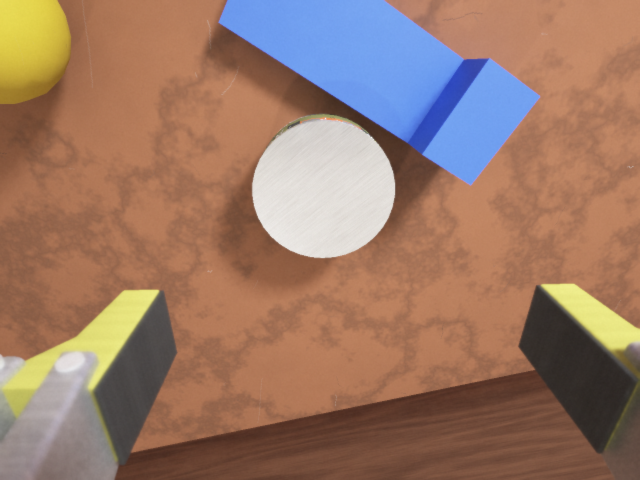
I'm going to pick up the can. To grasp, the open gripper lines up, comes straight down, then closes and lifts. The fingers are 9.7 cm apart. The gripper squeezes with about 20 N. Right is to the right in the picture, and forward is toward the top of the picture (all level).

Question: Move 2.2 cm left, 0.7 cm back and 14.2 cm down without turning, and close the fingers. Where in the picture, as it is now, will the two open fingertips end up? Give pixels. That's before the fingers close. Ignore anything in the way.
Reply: (215, 188) and (369, 187)

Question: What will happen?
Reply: A finger hits the can on the way in.

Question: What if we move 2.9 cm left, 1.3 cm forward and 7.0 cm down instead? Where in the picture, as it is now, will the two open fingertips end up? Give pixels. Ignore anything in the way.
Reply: (154, 194) and (381, 191)

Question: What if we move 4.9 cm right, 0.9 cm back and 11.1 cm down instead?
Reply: (331, 209) and (504, 207)

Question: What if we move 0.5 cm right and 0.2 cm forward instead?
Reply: (187, 315) and (545, 309)

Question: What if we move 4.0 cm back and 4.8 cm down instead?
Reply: (225, 327) and (446, 324)

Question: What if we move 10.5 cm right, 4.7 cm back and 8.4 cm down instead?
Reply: (437, 292) and (614, 290)
